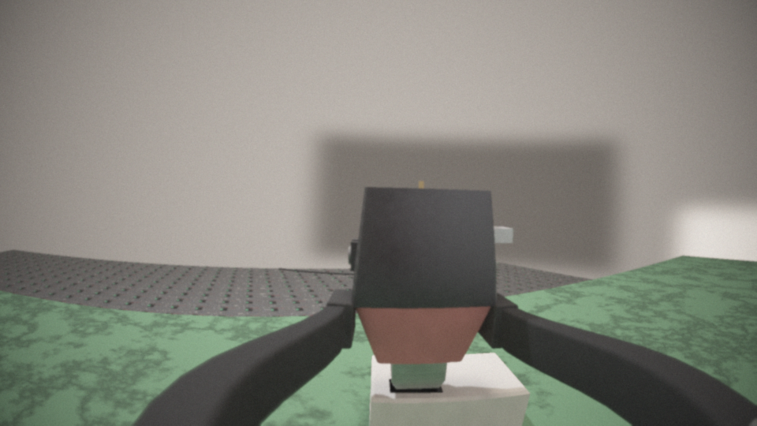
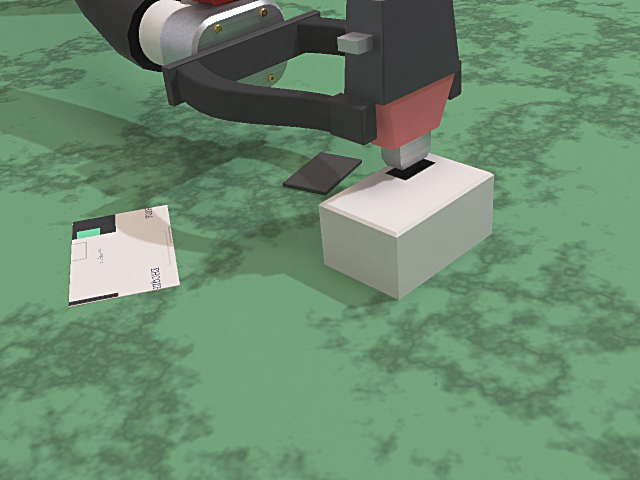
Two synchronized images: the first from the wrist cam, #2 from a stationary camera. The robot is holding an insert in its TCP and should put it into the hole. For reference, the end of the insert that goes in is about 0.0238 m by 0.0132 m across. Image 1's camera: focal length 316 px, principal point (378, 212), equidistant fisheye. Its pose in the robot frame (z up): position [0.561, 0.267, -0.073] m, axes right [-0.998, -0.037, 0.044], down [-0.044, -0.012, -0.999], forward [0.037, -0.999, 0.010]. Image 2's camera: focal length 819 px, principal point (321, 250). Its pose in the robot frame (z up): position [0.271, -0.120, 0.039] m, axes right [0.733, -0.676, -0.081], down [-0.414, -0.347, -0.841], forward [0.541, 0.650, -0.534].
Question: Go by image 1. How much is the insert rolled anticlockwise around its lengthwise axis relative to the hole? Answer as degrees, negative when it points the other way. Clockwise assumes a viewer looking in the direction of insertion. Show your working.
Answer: Across its tip, its midline runs from (395, 382) to (437, 381)
Matched to the hole, that would run from (395, 382) to (437, 381)
So it's rolled about 0°
Answer: 0

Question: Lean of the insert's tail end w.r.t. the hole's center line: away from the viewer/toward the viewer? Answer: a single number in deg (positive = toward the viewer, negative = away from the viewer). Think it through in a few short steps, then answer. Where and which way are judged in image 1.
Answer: If it were straight, the insert would be seen about 60° from end-on
It's seen about 58° from end-on
Its tail end leans 60 - 58 = 2° toward the viewer, so its tip points away from the viewer
Answer: 2
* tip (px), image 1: (416, 382)
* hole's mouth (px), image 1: (415, 385)
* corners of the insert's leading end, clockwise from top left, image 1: (394, 376), (435, 375), (439, 387), (395, 388)
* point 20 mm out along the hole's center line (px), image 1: (418, 348)
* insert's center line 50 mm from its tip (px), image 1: (423, 278)
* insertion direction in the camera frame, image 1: [-0.04, 1.00, -0.01]
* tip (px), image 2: (406, 160)
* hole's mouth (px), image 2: (410, 167)
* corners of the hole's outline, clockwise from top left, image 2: (384, 173), (415, 155), (436, 162), (405, 180)
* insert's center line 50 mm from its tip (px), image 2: (402, 64)
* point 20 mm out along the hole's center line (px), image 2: (409, 131)
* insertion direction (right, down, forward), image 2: [0.08, 0.84, 0.53]
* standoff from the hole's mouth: 3.4 mm
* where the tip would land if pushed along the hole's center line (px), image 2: (406, 166)
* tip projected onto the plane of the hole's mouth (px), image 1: (415, 388)
